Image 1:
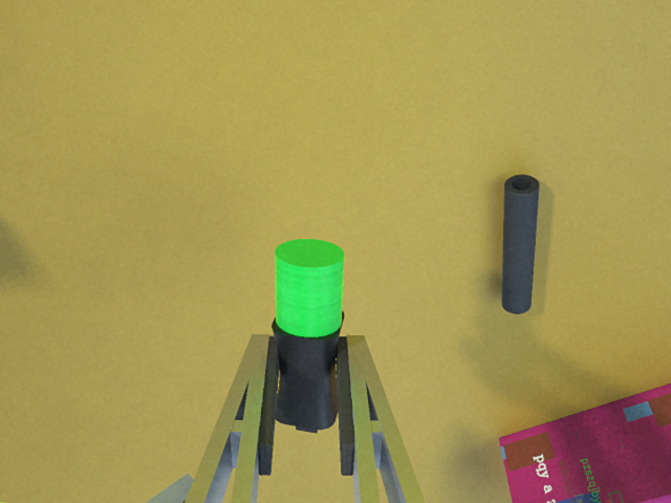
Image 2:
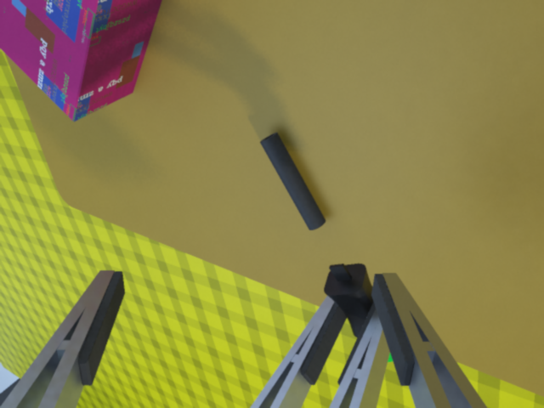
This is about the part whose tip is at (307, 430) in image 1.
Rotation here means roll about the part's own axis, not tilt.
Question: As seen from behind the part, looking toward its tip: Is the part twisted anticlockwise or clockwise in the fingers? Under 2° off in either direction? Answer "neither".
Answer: Clockwise
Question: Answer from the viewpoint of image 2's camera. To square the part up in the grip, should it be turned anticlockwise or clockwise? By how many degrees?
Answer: Clockwise, 13°
